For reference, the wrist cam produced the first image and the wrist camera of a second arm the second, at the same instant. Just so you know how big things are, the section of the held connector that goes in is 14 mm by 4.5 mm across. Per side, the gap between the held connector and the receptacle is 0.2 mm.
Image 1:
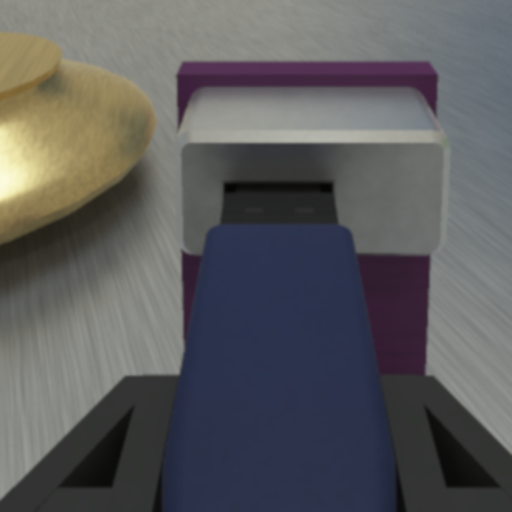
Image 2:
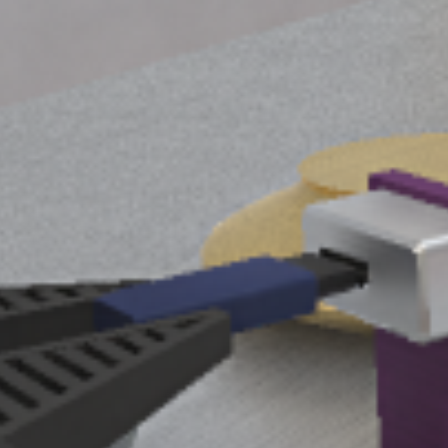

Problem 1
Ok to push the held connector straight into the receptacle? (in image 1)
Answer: Yes. It's lined up and straight, so push it straight in.
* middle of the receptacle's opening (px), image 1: [278, 199]
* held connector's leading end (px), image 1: [279, 208]
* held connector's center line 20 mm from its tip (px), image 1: [279, 319]
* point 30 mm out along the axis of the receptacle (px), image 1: [277, 385]
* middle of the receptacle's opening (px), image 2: [344, 268]
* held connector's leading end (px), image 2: [335, 272]
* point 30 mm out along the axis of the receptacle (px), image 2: [194, 306]
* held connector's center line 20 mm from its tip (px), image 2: [237, 296]
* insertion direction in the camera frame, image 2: [0.80, -0.23, 0.55]
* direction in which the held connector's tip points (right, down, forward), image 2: [0.80, -0.23, 0.55]
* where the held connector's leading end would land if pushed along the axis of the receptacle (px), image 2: [344, 269]
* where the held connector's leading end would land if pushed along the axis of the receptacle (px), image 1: [279, 200]
